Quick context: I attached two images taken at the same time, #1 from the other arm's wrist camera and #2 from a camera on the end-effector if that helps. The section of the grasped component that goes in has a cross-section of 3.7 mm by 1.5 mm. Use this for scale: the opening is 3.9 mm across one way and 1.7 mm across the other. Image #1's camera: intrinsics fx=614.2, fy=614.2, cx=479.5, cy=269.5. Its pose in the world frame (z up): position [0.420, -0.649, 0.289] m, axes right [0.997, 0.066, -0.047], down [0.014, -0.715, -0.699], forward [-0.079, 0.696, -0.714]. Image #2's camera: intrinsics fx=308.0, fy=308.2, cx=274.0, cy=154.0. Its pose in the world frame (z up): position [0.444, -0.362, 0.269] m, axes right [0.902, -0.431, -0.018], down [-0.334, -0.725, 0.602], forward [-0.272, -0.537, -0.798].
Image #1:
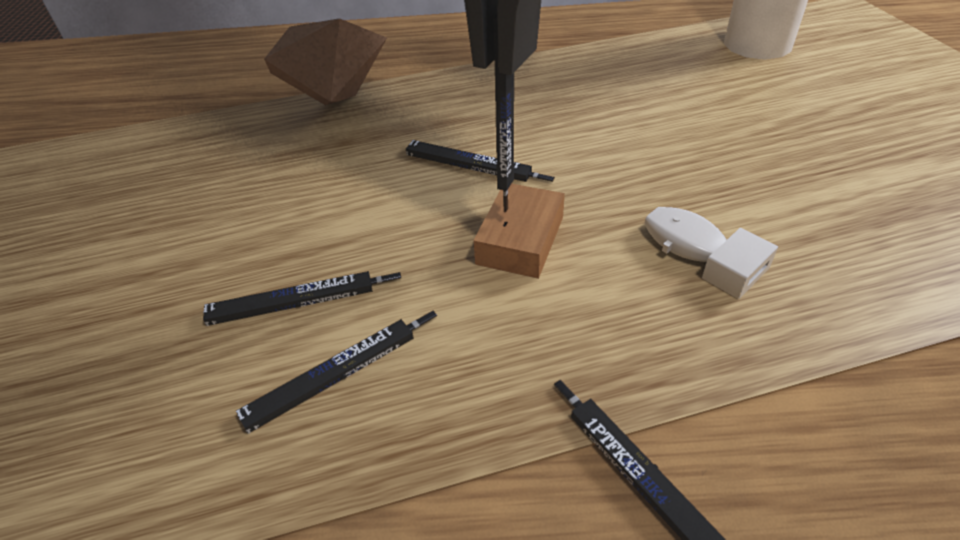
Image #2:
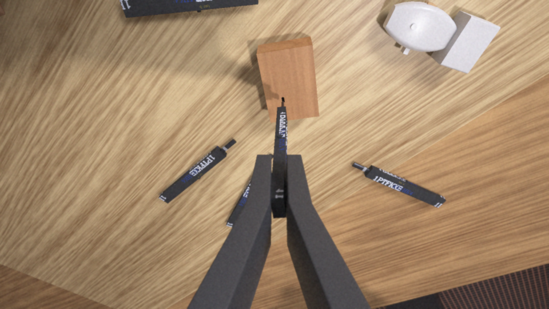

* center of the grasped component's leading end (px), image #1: x=505, y=210
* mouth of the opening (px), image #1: x=505, y=224
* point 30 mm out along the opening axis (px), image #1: x=504, y=170
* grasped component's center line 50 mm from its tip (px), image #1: x=504, y=107
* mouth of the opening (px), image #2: x=283, y=99
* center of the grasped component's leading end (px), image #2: x=282, y=104
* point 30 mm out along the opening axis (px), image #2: x=283, y=126
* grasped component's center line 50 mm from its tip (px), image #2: x=280, y=151
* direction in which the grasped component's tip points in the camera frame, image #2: [0.04, -0.55, 0.84]
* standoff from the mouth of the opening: 7.2 mm
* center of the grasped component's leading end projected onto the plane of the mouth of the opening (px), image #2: x=282, y=98
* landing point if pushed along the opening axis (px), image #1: x=506, y=222

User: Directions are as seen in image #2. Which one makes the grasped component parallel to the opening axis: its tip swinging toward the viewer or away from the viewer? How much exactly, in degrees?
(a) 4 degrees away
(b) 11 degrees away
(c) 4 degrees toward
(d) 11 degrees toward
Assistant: c

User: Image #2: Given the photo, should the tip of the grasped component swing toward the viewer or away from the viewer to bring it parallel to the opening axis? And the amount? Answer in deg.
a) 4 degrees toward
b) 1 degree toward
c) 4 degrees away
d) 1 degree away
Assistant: a

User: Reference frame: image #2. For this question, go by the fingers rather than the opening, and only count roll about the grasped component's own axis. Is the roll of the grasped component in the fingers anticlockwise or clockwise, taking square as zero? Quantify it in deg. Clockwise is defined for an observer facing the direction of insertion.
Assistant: Hard to tell from this view: somewhere between 5 degrees clockwise and 34 degrees anticlockwise. A closer look or another angle would help.

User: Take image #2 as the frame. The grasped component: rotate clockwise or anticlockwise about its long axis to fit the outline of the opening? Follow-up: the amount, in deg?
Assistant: Unclear from this view: somewhere between 29 degrees clockwise and 10 degrees anticlockwise. A closer look or another angle would help.

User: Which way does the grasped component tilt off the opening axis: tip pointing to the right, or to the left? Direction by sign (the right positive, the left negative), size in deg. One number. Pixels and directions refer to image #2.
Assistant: +1

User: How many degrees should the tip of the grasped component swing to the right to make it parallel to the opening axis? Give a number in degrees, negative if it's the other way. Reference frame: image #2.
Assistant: -1

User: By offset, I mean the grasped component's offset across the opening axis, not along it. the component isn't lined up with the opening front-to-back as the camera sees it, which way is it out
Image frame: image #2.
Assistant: forward, toward the camera

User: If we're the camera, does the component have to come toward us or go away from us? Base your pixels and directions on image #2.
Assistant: away from us

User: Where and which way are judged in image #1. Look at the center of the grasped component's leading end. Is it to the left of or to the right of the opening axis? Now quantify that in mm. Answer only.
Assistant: right, 0.4 mm

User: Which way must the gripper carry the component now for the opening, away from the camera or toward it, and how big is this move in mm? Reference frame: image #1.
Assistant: Toward the camera, 1.0 mm.

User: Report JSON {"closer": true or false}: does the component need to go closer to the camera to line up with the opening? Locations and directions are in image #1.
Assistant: {"closer": true}
